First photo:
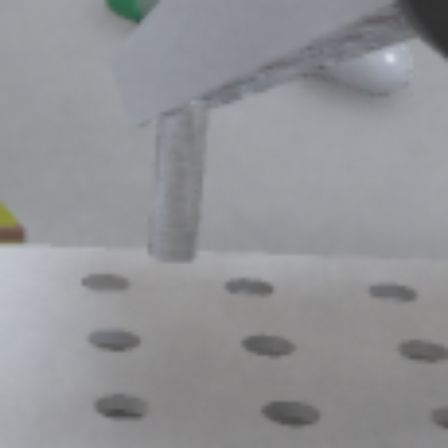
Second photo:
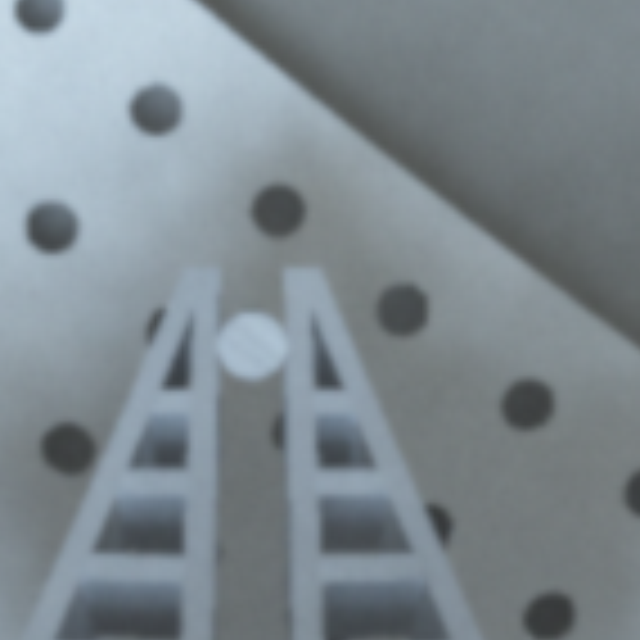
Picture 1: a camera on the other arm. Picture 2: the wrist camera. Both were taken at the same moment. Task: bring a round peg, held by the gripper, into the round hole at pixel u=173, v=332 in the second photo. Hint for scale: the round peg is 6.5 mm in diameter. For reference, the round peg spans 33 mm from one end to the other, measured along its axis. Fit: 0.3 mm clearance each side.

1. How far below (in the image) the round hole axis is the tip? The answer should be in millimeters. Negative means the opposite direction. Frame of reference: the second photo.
0.0
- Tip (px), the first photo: (172, 254)
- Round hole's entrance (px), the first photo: (113, 340)
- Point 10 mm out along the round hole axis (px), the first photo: (118, 271)
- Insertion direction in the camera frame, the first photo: [-0.03, 0.93, 0.37]
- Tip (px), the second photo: (252, 335)
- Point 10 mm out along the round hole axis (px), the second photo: (169, 334)
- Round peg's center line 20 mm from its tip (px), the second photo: (252, 340)
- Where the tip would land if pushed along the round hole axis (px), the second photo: (252, 333)
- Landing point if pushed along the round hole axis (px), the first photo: (167, 323)

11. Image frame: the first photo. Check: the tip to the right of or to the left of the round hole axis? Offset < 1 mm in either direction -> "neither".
Right

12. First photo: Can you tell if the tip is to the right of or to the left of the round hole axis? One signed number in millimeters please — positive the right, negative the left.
+7.0
